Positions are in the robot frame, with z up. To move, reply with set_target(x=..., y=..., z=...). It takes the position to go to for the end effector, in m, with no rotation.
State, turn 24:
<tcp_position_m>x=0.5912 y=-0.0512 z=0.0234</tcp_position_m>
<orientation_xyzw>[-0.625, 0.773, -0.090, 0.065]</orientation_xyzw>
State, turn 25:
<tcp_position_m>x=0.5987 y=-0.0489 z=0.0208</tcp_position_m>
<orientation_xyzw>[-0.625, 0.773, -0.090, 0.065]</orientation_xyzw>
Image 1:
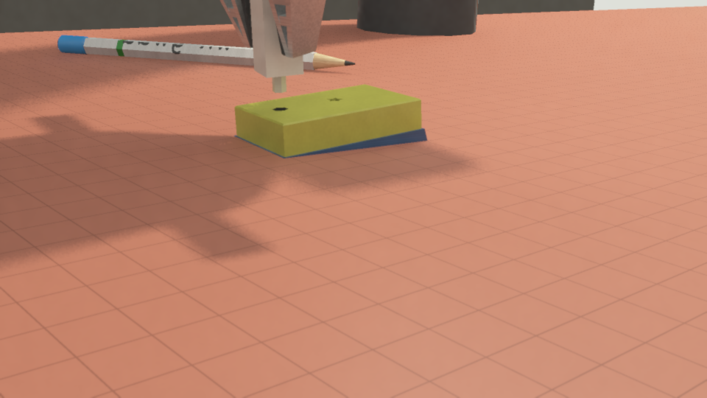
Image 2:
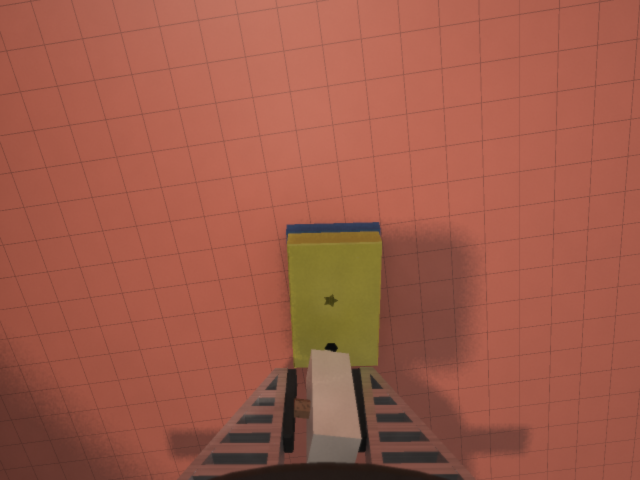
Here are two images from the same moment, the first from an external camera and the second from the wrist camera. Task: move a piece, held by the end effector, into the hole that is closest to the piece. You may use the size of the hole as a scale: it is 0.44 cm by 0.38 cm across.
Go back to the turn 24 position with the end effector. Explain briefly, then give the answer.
Now at x=0.5987 y=-0.0489 z=0.0208
Move by x=-0.0075 y=-0.0023 z=0.0026
x: 0.5987 - 0.0075 = 0.5912
y: -0.0489 - 0.0023 = -0.0512
z: 0.0208 + 0.0026 = 0.0234
=> set_target(x=0.5912, y=-0.0512, z=0.0234)

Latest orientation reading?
[-0.625, 0.773, -0.090, 0.065]
